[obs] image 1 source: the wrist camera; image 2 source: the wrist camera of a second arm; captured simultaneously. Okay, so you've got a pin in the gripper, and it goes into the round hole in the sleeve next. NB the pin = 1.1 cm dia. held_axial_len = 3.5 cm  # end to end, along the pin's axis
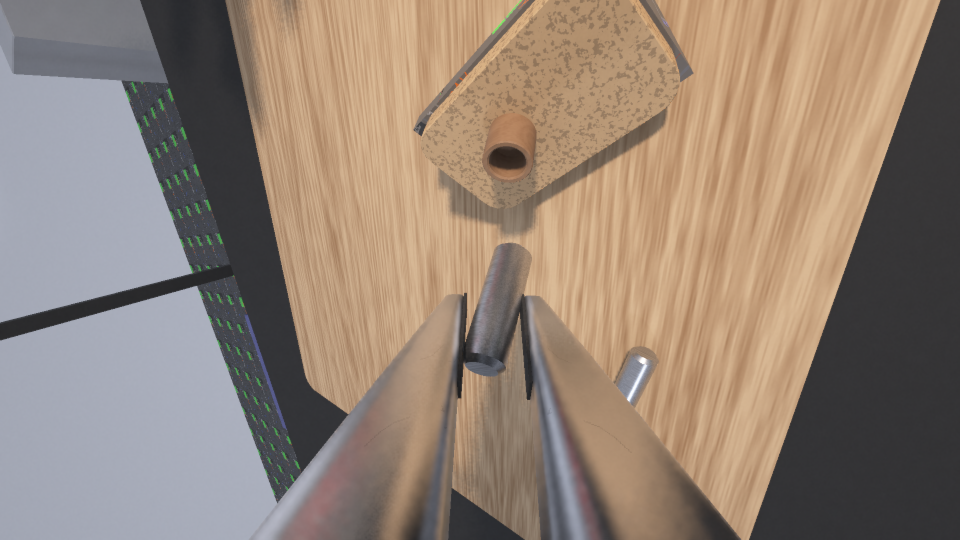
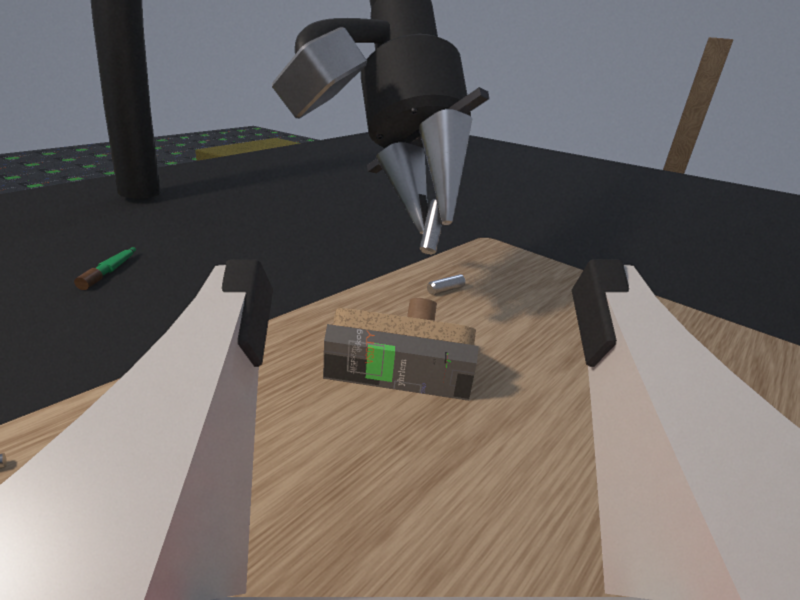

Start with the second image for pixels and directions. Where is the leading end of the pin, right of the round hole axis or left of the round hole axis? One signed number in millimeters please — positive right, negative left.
-1.9
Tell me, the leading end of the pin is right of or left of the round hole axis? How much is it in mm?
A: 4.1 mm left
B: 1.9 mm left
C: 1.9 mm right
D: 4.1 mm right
B
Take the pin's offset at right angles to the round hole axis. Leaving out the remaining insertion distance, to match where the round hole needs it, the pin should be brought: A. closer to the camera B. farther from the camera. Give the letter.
A
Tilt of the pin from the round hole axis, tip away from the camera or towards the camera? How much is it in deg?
Away, 4 deg
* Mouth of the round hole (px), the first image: (507, 163)
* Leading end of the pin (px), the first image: (513, 251)
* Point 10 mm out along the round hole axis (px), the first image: (503, 184)
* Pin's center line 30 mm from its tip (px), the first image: (487, 348)
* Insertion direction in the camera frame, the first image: [0.16, -0.80, 0.57]
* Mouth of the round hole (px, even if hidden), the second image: (423, 301)
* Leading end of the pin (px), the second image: (427, 252)
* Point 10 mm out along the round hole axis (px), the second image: (425, 285)
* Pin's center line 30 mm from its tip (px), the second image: (437, 208)
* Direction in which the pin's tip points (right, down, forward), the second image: [-0.22, 0.96, -0.16]
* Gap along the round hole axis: 34.2 mm
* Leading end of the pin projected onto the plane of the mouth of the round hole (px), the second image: (420, 303)
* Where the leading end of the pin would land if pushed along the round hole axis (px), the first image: (524, 172)
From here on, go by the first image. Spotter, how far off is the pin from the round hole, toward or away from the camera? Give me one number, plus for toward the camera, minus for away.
-2.4 mm
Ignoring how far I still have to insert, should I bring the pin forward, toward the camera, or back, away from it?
I should bring it forward.
